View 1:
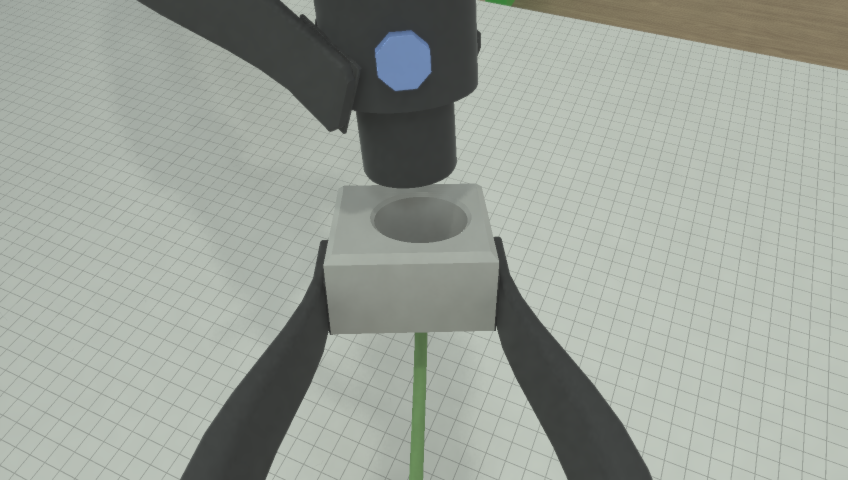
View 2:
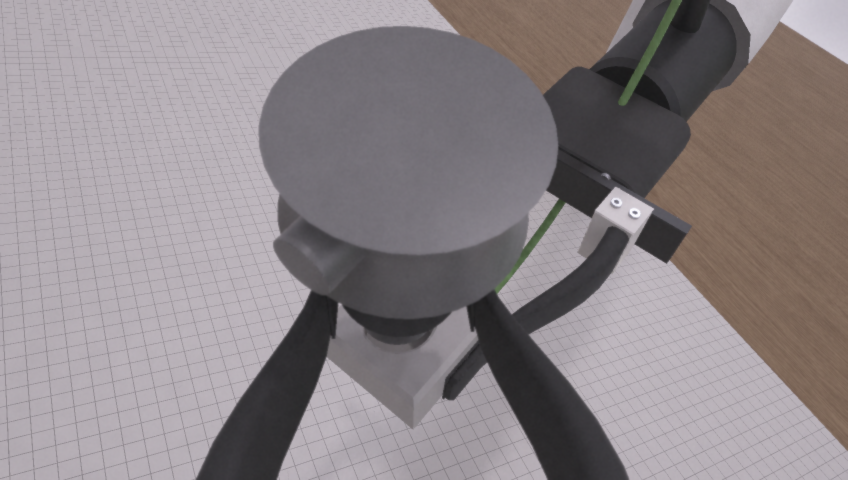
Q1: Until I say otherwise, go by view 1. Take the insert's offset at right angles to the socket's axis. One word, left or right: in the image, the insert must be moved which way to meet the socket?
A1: right

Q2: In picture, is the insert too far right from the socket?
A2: No

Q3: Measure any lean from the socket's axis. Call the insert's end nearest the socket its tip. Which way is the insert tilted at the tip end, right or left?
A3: Right

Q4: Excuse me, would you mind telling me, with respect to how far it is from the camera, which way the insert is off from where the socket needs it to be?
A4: Too far from the camera
